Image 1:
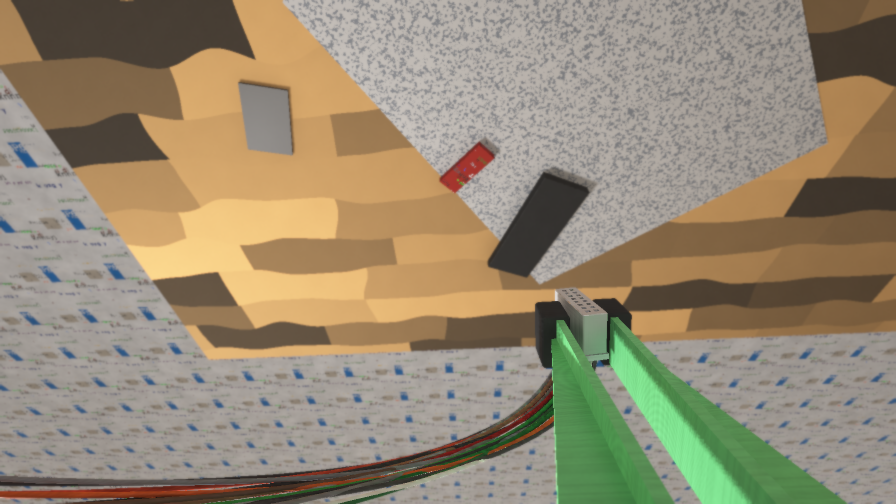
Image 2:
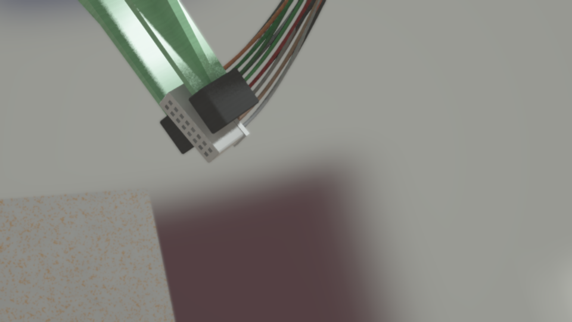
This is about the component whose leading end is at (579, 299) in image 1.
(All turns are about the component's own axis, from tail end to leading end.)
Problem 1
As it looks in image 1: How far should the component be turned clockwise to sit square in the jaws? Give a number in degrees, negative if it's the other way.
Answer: +8
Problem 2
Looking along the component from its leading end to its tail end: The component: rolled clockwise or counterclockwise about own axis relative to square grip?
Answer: Counterclockwise
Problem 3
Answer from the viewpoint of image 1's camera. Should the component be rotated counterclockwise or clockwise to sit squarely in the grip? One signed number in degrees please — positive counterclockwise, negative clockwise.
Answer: -8
